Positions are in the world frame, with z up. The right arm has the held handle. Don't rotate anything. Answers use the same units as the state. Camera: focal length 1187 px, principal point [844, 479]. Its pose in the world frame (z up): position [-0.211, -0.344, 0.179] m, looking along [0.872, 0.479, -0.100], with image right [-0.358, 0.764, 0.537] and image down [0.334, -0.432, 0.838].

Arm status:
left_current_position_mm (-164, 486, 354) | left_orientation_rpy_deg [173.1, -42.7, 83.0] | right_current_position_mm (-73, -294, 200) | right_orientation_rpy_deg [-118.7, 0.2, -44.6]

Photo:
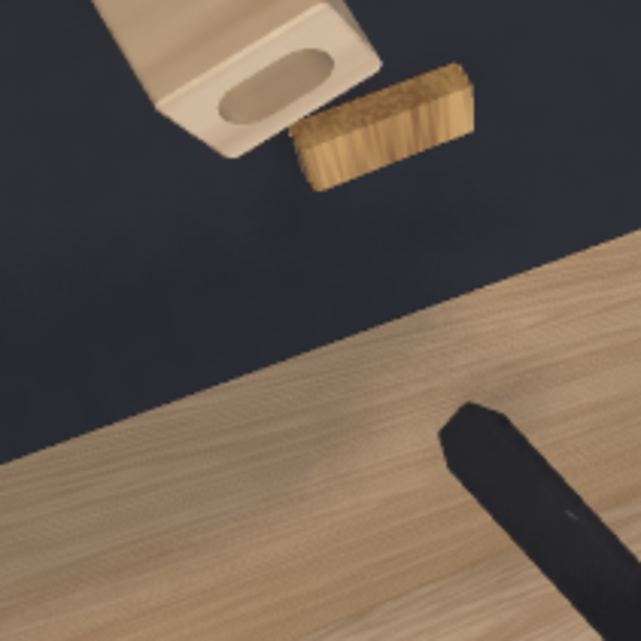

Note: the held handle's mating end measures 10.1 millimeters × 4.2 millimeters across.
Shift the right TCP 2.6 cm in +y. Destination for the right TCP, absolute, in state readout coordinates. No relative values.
(-73, -268, 200)
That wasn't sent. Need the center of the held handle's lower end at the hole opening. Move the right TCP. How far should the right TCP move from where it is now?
(-19, -3, -37)
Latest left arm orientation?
[173.1, -42.7, 83.0]
